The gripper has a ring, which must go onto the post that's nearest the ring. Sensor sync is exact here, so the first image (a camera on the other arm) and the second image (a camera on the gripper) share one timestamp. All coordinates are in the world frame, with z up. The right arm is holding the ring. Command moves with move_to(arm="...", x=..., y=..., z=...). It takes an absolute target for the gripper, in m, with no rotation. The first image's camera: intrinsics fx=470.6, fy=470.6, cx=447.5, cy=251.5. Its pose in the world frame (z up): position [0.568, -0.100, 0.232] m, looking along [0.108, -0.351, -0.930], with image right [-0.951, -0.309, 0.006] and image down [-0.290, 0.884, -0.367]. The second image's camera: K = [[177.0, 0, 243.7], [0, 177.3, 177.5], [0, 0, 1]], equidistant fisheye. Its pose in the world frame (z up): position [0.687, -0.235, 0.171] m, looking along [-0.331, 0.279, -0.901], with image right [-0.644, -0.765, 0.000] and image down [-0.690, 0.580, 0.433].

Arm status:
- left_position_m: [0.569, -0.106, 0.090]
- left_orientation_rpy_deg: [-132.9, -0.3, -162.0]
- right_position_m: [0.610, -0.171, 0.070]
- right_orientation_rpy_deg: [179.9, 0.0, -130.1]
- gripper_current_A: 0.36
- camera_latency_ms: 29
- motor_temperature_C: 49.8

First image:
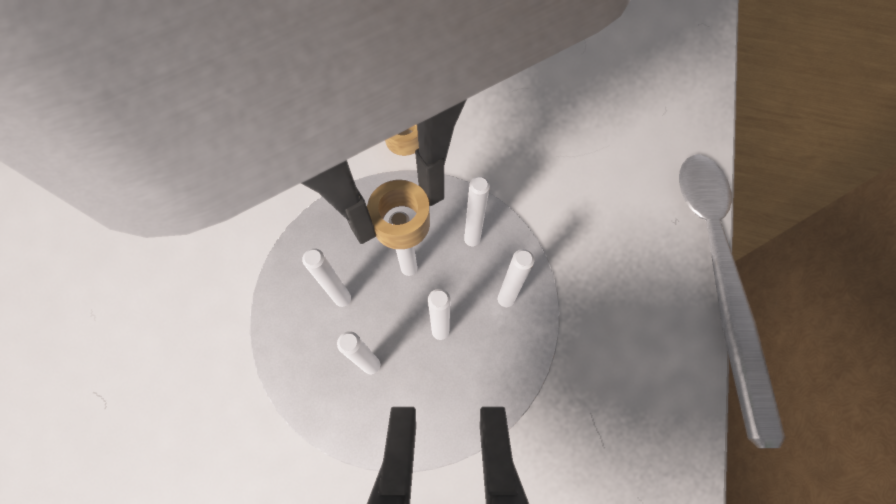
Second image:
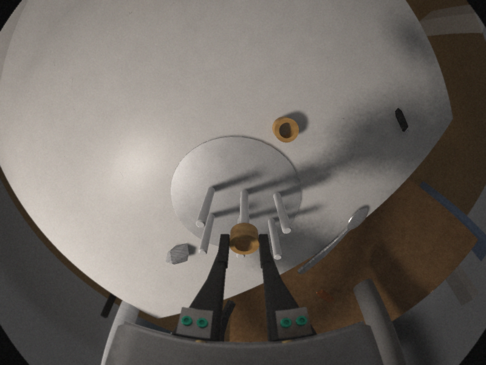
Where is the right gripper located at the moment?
[0.610, -0.171, 0.070]

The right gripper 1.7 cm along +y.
move_to(arm="right", x=0.610, y=-0.154, z=0.070)
